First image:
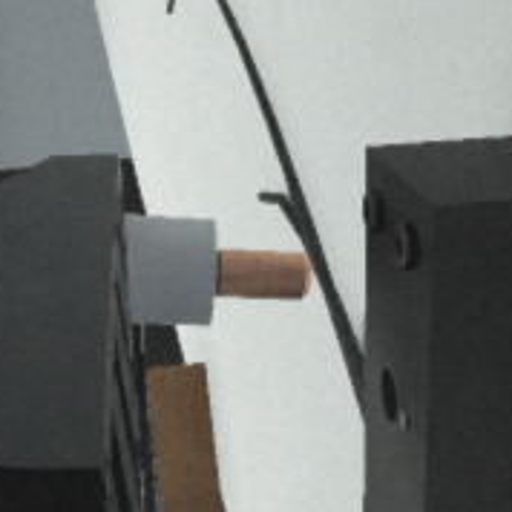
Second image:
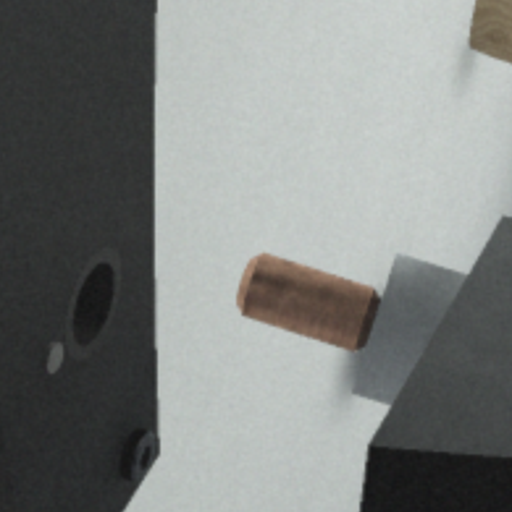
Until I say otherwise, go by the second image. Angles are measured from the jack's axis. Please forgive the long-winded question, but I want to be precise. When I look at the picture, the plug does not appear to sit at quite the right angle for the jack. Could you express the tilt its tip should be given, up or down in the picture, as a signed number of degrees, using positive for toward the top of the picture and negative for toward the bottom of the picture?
-2°

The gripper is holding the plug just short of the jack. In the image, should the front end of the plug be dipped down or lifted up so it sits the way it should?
down

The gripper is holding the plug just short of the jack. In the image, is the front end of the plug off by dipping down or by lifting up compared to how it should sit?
up

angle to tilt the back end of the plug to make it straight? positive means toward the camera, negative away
+8°

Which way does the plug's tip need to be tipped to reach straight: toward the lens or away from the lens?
Away from the lens, by 8°.

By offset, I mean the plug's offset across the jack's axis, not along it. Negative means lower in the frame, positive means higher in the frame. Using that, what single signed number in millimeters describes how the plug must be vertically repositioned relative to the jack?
-5 mm

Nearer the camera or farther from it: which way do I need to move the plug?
Nearer the camera.

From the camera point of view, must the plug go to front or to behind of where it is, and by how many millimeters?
To front, 17 mm

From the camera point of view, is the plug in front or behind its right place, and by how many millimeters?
Behind, 17 mm
